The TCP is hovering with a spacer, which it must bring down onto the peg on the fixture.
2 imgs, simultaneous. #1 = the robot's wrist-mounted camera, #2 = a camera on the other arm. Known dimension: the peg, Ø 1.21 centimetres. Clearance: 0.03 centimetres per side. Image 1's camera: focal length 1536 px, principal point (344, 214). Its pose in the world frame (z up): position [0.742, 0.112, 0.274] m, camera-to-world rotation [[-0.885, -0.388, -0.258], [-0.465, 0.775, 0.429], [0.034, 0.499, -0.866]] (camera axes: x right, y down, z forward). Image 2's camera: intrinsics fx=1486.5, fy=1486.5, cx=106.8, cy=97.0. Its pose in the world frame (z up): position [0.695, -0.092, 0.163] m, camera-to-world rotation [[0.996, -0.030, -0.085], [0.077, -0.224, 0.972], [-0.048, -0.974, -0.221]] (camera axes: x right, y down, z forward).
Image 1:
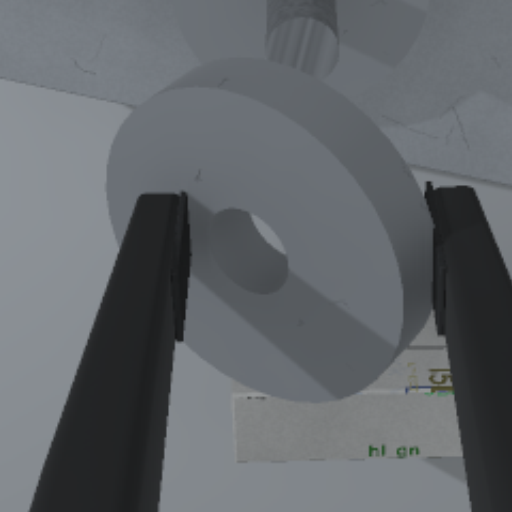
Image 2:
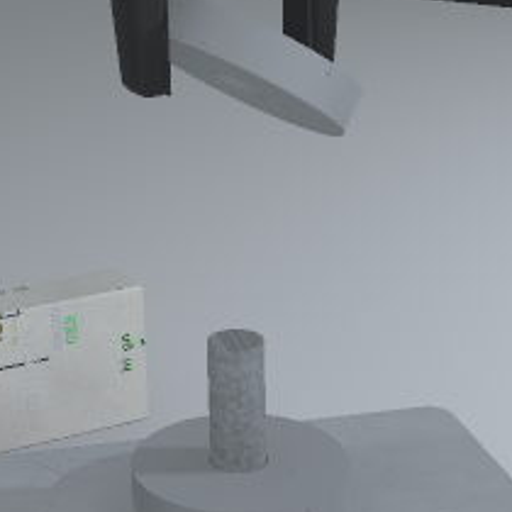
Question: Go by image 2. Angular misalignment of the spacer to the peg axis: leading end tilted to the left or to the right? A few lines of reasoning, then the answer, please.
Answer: Leading end at (239, 85)
10 mm back along its center line: (260, 41)
If it were straight, that would be at (237, 37)
The difference has a component of 23.1 px to the right
At about 4.96 px/mm, that's 23.1 / 4.96 = 4.7 mm
Its back end leans asin(4.7 / 10) = 28° that way, so its leading end points to the left
Answer: left
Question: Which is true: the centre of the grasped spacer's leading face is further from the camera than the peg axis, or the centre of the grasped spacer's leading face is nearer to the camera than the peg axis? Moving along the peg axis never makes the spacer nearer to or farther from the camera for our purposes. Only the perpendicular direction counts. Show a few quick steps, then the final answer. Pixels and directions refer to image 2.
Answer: Image 2: leading end at (239, 85), peg at (235, 339)
Image 1: leading end at (287, 217), peg at (302, 51)
Let g be the gap along the axis, d the offset away from image 2's camera, and s the offset to the right in image 2
s ≈ 2.4 mm
In image 2 it looks 51.0 mm out along the axis: 0.93 g + 0.38 d = 51.0
In image 1 it looks 21.8 mm out along the axis: 0.41 g + 0.81 d - 0.43 s = 21.8
Solving: g = 54.6 mm, d = 0.5 mm
Answer: further
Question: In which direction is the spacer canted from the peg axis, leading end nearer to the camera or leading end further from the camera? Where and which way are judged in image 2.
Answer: nearer
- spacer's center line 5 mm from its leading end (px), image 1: (266, 235)
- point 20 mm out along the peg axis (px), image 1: (303, 105)
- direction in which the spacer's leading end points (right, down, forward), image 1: [0.53, -0.48, 0.70]
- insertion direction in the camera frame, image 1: [-0.03, -0.50, 0.87]
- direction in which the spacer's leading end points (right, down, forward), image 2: [-0.45, 0.89, -0.09]
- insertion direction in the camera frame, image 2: [0.05, 0.97, 0.22]
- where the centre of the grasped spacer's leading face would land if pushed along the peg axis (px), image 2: (246, 338)
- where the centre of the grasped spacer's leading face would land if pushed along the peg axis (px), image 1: (287, 49)
